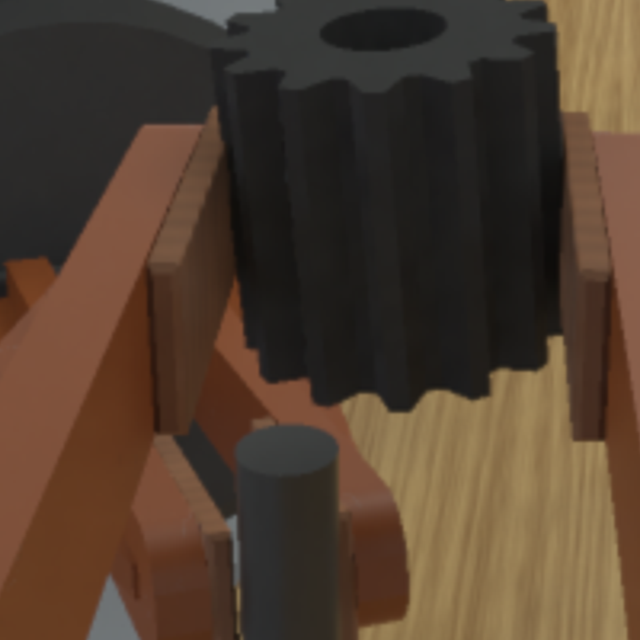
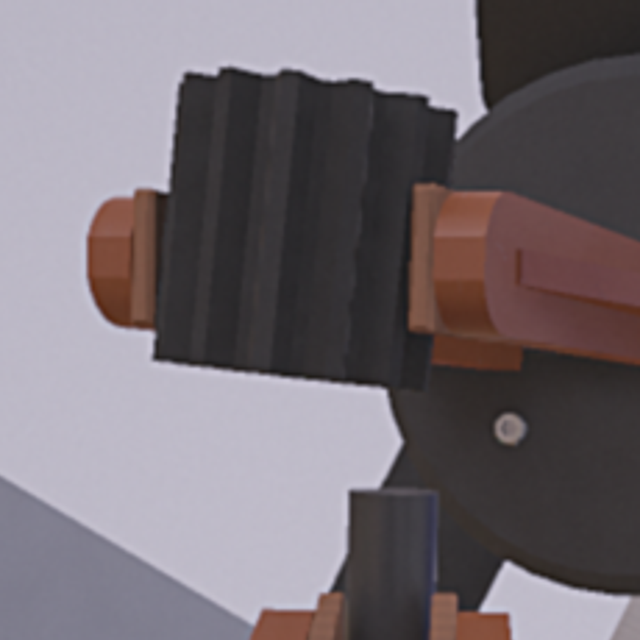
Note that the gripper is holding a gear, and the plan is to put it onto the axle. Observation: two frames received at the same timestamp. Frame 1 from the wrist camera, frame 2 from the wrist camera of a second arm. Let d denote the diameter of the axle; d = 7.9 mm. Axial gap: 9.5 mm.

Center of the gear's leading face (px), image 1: (407, 327)
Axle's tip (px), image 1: (287, 449)
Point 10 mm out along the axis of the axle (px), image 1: (284, 329)
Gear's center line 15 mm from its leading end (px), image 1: (392, 142)
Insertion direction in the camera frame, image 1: [-0.02, 0.94, 0.33]
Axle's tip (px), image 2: (393, 491)
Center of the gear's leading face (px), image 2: (292, 377)
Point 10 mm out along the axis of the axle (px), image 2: (395, 375)
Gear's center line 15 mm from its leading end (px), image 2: (309, 203)
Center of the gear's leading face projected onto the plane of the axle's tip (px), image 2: (290, 487)
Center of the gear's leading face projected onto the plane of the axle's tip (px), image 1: (407, 440)

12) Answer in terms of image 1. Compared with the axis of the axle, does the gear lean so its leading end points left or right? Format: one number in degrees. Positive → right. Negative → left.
4

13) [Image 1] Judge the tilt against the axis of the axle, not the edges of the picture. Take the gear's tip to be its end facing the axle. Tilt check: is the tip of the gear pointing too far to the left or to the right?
right

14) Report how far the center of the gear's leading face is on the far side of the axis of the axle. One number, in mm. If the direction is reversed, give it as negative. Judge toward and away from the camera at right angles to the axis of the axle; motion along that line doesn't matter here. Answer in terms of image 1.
0.9

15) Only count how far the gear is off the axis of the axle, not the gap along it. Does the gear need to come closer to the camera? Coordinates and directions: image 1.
Yes.

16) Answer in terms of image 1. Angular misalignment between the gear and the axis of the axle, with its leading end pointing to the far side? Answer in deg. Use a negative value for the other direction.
3

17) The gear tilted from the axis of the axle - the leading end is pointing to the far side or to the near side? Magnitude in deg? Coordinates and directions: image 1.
3° to the far side

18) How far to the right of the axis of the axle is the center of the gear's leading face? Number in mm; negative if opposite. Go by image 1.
9.1

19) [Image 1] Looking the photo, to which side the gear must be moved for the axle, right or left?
Left
